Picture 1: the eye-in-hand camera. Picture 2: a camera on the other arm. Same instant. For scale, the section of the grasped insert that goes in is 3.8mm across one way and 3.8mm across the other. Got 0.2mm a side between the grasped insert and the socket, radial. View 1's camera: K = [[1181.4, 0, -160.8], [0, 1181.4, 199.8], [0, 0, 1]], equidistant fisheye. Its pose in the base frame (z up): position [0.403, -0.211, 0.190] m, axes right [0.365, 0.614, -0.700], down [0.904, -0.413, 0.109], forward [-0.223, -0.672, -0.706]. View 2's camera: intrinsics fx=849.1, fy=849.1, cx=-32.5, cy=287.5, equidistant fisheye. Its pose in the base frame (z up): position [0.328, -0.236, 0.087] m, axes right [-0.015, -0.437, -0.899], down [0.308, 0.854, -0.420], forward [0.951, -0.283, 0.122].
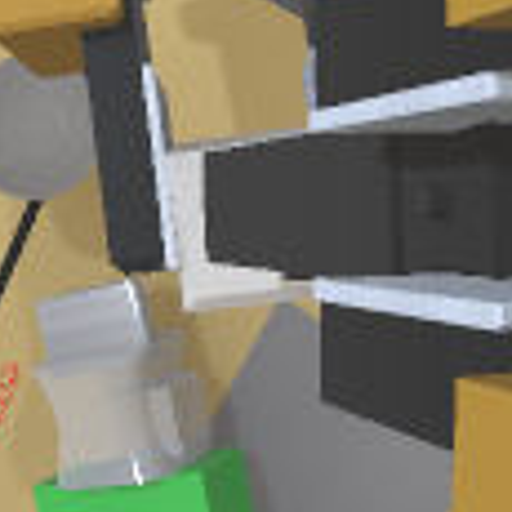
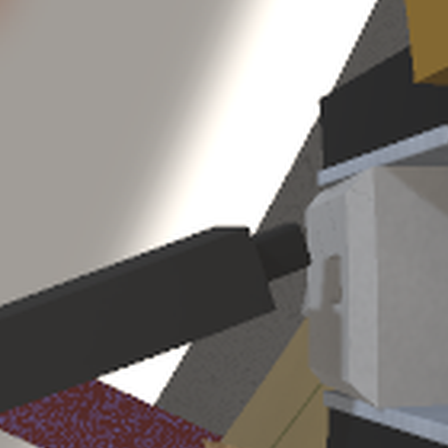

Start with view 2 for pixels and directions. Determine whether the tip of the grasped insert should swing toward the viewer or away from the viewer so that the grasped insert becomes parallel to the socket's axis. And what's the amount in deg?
Toward, 5°
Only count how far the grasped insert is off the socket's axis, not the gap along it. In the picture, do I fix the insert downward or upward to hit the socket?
Fix it downward in the picture.
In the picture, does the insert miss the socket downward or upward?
It misses upward in the picture.
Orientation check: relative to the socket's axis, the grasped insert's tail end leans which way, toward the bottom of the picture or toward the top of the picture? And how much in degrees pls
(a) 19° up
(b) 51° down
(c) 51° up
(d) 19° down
d
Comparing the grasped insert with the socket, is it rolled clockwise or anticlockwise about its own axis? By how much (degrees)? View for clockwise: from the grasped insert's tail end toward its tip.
Hard to tell from this view: somewhere between 23° clockwise and 9° anticlockwise. I'd look again from closer, or from another side.
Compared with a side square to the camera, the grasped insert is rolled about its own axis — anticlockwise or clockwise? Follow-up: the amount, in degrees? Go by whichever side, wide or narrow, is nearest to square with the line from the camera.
Can't tell exactly from this view: somewhere between 30° clockwise and 3° anticlockwise. I'd look again from closer, or from another side.
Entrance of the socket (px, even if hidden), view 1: [245, 200]
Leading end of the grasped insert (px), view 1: [219, 206]
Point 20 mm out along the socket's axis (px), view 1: [249, 221]
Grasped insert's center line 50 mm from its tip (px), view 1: [432, 200]
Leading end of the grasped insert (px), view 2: [299, 243]
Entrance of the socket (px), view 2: [335, 279]
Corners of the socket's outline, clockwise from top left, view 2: [328, 255], [340, 253], [341, 304], [329, 303]
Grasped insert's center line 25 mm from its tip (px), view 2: [24, 346]
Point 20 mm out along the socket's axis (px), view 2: [103, 283]
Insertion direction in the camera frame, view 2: [0.99, -0.02, -0.17]
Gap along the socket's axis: 0.31 cm
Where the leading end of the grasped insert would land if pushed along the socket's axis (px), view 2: [334, 242]
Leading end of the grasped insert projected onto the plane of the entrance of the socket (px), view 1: [219, 204]
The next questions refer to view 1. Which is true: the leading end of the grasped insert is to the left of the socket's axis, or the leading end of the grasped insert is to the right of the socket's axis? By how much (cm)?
Left, 0.31 cm
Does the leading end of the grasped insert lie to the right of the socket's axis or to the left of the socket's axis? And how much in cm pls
Left, 0.31 cm
